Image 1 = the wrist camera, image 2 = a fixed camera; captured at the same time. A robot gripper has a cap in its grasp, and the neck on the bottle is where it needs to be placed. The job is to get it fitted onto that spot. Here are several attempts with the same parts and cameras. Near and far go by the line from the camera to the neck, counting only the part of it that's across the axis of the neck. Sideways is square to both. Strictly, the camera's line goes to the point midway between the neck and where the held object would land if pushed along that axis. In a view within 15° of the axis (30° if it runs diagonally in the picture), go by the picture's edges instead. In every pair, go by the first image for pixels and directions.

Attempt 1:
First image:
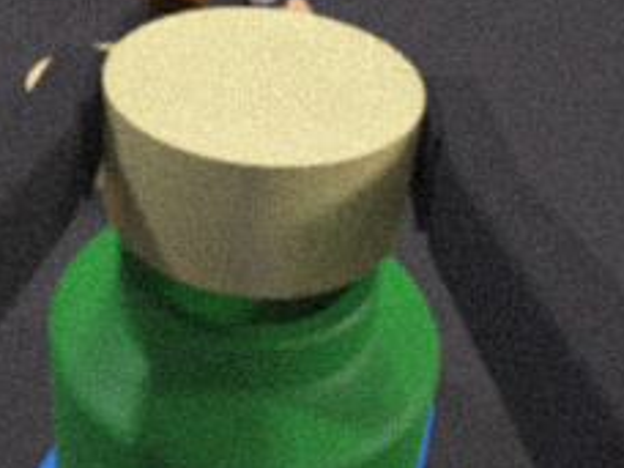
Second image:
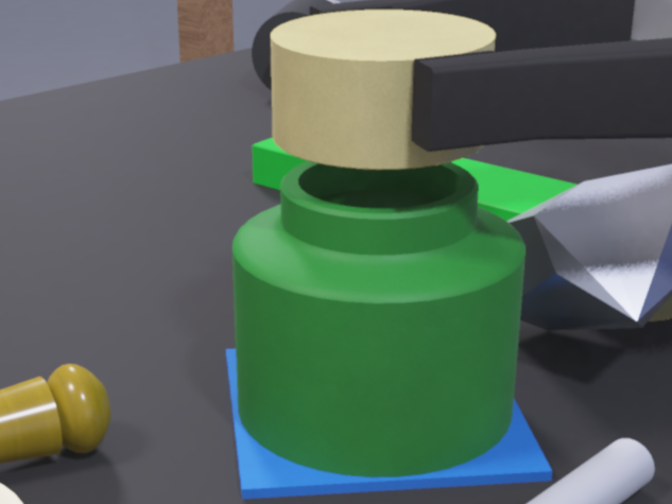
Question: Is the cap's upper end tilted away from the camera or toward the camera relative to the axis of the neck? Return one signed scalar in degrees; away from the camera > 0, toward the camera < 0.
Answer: 0
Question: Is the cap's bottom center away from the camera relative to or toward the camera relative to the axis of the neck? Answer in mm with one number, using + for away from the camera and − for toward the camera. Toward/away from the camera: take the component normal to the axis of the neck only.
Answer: 0.0
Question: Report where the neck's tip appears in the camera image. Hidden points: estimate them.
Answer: (247, 246)
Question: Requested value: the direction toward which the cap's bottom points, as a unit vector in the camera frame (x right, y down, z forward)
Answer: [-0.02, 0.89, 0.46]

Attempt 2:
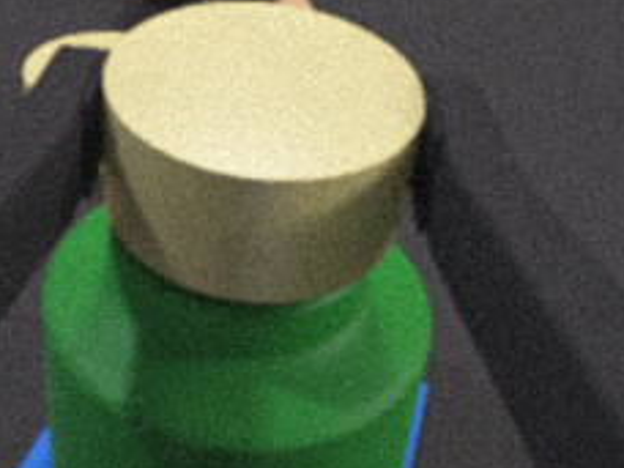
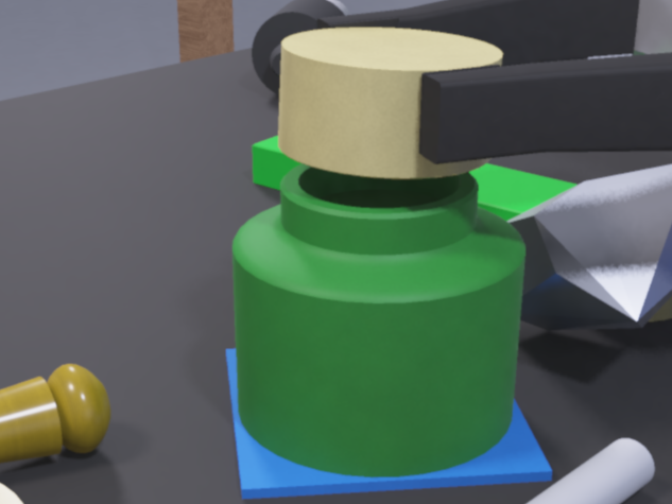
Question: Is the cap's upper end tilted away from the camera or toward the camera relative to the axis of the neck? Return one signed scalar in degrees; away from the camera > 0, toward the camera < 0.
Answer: -4
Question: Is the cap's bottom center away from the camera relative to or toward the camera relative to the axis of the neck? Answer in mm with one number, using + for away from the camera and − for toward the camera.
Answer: -2.0
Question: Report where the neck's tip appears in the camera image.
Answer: (240, 219)
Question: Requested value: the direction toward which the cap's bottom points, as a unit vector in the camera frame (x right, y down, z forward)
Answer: [-0.04, 0.86, 0.52]

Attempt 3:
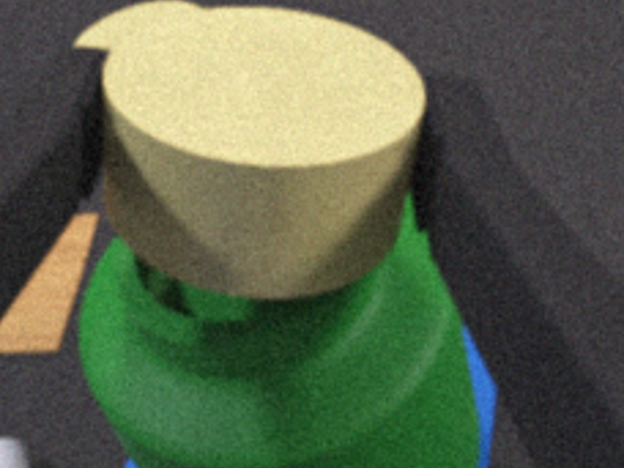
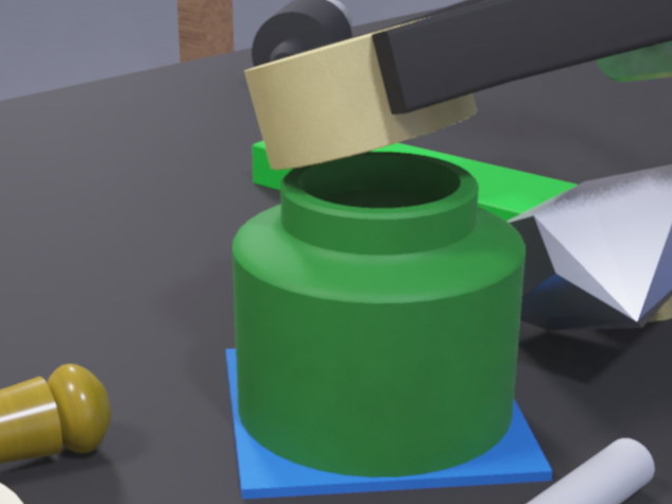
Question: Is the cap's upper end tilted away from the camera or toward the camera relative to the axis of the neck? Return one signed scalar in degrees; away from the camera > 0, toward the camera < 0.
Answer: 4
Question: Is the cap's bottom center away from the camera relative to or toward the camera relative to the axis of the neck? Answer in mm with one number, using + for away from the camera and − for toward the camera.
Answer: -2.1
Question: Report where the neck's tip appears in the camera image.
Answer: (236, 230)
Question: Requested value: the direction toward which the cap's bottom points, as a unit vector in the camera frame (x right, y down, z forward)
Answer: [-0.02, 0.89, 0.46]

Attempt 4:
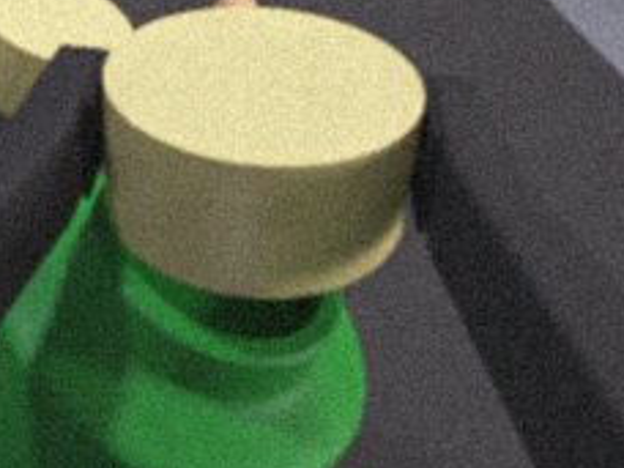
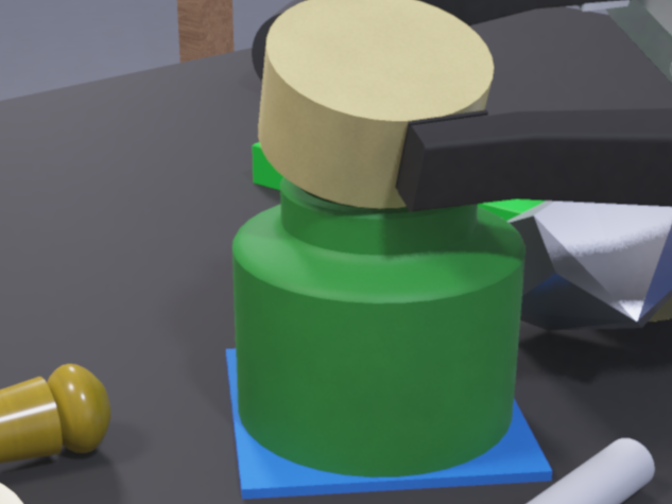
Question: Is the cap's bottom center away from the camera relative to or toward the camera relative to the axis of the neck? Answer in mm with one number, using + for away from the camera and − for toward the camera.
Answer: 4.0
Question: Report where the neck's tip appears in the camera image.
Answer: (222, 247)
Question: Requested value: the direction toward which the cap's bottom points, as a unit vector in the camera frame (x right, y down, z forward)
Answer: [-0.02, 0.89, 0.46]

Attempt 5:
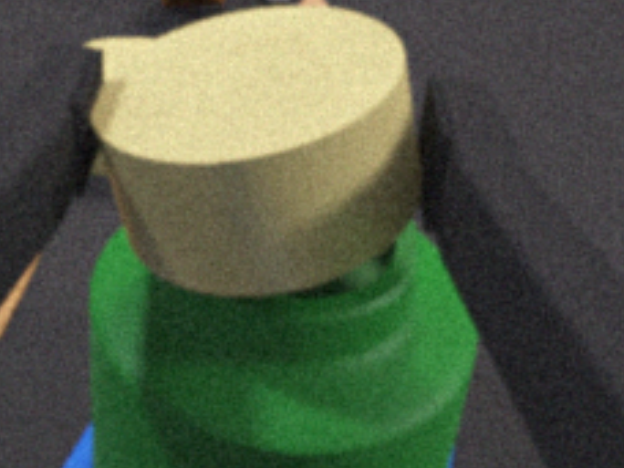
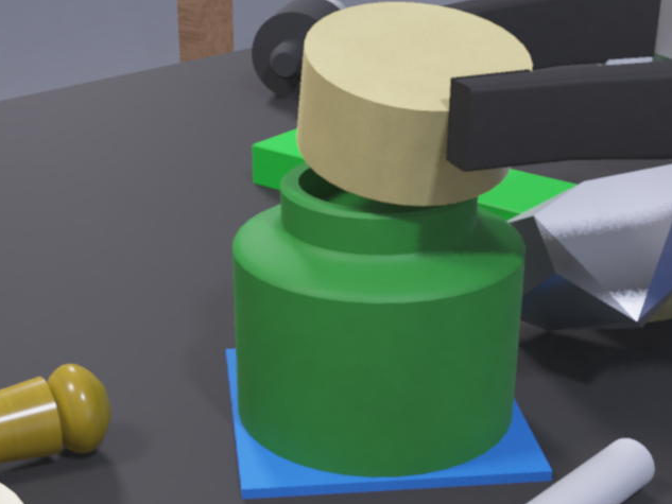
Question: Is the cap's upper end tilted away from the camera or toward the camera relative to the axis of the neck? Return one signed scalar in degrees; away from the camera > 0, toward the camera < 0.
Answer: 0
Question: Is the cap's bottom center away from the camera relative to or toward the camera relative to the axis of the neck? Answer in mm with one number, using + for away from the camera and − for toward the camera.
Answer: -5.4
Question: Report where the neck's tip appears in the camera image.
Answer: (287, 223)
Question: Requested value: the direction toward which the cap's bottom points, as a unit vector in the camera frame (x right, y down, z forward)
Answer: [0.23, 0.89, 0.40]

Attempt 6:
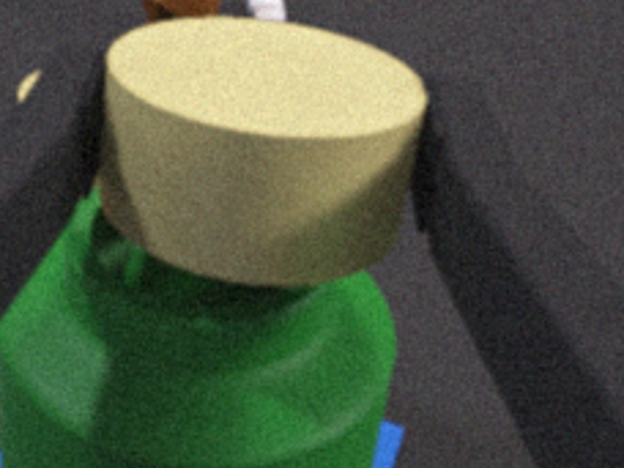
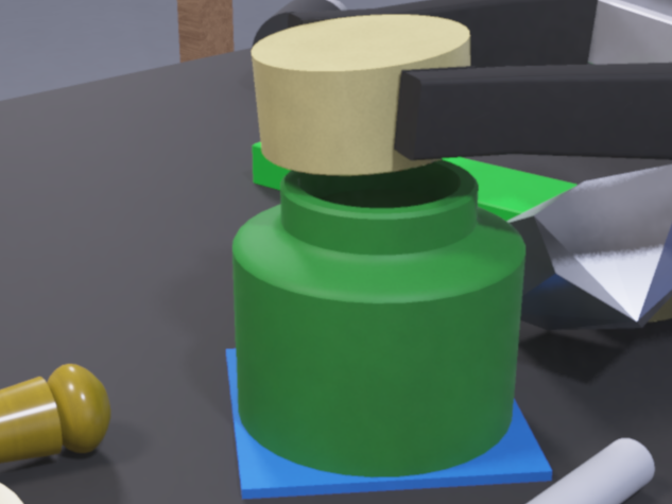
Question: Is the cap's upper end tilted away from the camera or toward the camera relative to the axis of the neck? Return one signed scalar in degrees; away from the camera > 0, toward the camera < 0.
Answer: 4
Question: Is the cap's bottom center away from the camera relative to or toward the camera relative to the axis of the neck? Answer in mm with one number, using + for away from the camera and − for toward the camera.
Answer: -0.3
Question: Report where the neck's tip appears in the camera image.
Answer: (201, 232)
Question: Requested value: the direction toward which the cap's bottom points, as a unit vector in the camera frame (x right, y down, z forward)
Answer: [-0.09, 0.94, 0.33]
